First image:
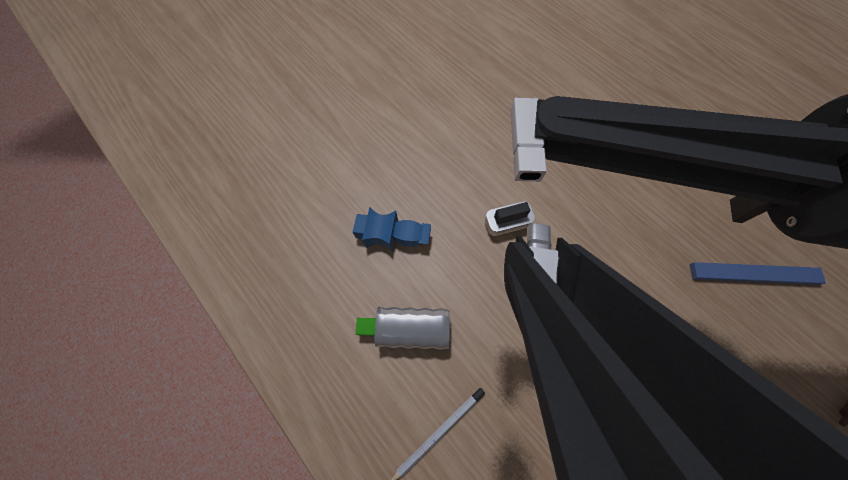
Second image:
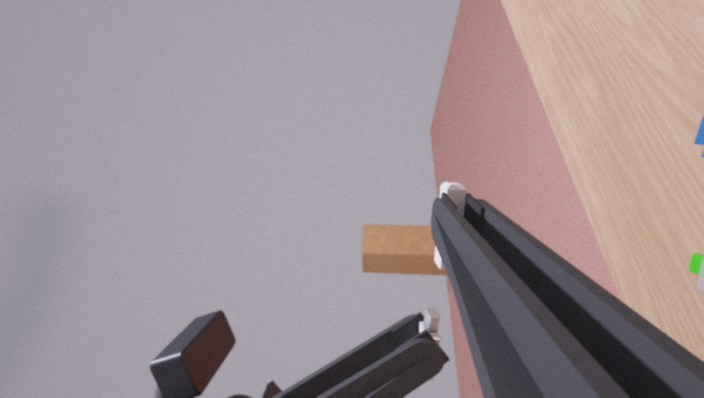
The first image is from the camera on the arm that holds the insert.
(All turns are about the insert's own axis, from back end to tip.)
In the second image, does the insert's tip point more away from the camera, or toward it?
toward
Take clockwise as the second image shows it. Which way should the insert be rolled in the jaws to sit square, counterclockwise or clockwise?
clockwise
